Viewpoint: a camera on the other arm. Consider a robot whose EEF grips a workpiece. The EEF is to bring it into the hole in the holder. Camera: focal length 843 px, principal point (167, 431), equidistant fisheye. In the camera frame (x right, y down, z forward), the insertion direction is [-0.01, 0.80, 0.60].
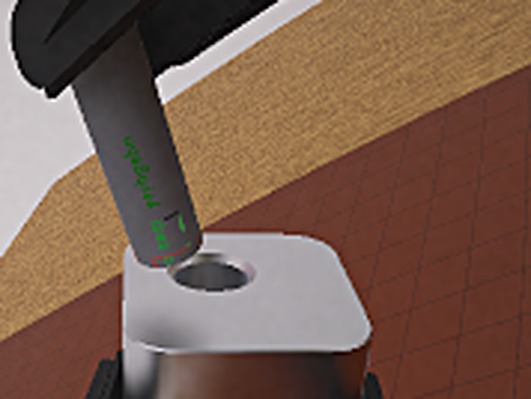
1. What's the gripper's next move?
Tilt the workpiece's rear end 15 deg right and 13 deg away from the camera, pivoting on its tip. Move the workpiece 6.6 mm right and 7.8 mm away from the camera. Then slide it straight in.
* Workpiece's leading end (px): (168, 245)
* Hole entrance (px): (211, 271)
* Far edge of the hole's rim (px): (211, 255)
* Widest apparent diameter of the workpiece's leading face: 71 px
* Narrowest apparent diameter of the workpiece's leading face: 41 px
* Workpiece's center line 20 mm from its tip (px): (129, 131)
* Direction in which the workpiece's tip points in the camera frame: [0.26, 0.63, 0.73]
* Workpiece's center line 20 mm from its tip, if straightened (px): (169, 114)
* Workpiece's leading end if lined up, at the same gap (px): (213, 226)
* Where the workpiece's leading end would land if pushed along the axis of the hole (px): (168, 292)
